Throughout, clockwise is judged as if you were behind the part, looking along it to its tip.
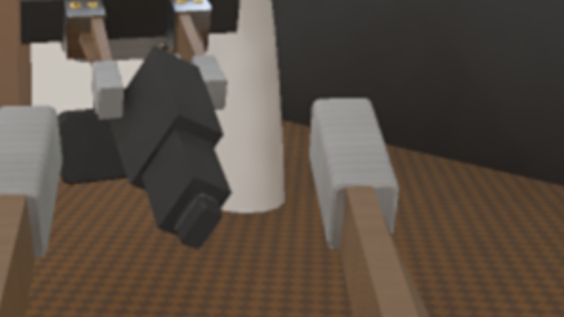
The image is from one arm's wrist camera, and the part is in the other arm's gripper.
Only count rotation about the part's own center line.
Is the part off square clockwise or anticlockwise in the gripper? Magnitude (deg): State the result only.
anticlockwise, 30°
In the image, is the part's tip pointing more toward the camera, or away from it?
toward
